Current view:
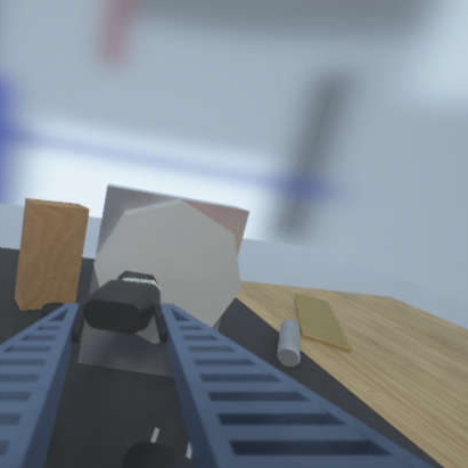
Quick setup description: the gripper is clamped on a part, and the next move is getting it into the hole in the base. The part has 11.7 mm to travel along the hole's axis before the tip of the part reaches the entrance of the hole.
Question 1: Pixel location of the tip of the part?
(139, 288)
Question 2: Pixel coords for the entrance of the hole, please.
(137, 281)
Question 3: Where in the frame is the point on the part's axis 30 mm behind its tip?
(119, 308)
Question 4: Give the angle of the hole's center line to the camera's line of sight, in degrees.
20°
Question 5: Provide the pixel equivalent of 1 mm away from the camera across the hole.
1.8
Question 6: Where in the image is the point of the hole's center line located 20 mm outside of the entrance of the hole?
(140, 296)
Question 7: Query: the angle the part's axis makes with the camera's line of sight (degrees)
22°
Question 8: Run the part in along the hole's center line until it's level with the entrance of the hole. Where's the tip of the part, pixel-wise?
(137, 280)
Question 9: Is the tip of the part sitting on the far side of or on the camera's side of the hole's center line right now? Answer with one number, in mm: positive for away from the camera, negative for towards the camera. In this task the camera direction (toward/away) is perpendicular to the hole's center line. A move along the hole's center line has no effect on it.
-0.9
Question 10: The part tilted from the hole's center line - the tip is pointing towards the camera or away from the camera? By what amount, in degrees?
Away, 8°
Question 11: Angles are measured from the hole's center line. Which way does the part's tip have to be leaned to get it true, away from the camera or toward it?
Toward
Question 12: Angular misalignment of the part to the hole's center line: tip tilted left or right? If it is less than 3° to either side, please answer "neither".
Right
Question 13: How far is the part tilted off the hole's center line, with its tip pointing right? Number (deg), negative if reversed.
18
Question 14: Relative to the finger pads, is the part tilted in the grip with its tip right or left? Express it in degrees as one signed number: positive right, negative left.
18
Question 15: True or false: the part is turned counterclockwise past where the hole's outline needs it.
True
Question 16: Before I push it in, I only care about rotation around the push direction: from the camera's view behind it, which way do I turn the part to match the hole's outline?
Clockwise
